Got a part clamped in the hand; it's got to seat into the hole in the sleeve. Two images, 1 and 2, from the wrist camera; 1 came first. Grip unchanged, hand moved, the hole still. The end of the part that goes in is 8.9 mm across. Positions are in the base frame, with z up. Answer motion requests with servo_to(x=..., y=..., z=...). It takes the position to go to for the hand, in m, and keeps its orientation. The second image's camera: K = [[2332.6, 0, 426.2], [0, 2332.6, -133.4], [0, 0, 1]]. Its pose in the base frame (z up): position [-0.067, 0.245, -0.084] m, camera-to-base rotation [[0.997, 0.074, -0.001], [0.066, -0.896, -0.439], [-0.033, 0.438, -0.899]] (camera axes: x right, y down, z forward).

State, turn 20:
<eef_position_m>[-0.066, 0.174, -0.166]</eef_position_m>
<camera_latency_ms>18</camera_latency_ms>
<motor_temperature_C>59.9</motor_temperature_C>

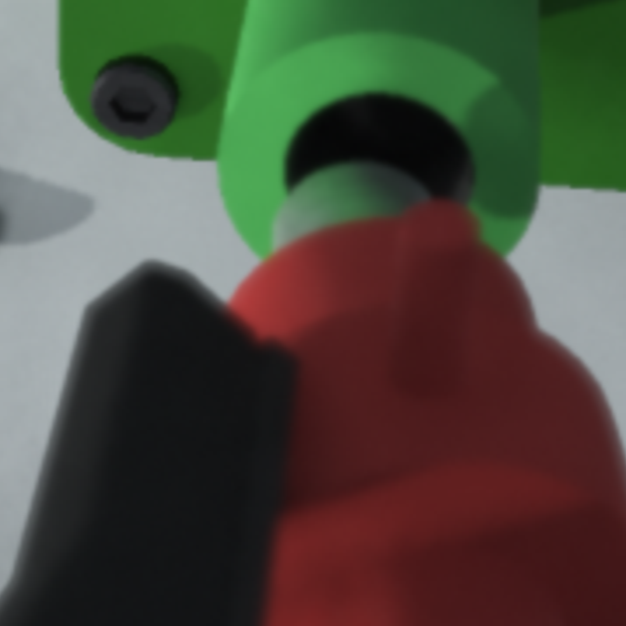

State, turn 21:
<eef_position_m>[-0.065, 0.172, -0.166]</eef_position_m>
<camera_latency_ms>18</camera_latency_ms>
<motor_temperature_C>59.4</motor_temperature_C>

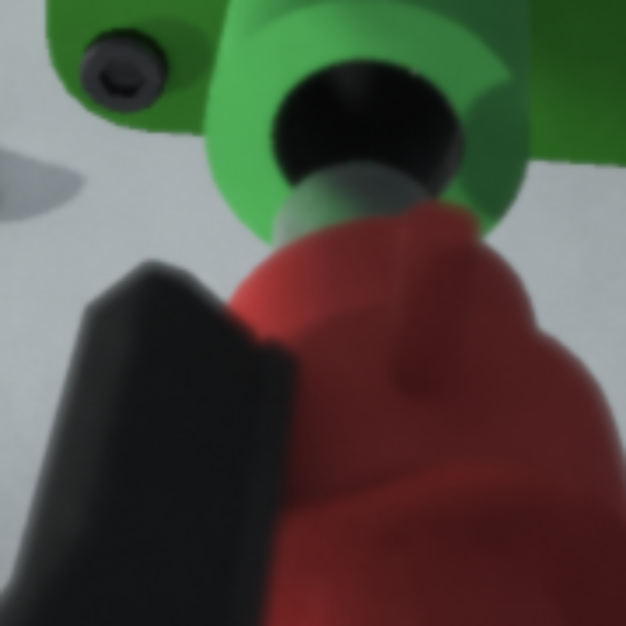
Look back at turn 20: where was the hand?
[-0.066, 0.174, -0.166]
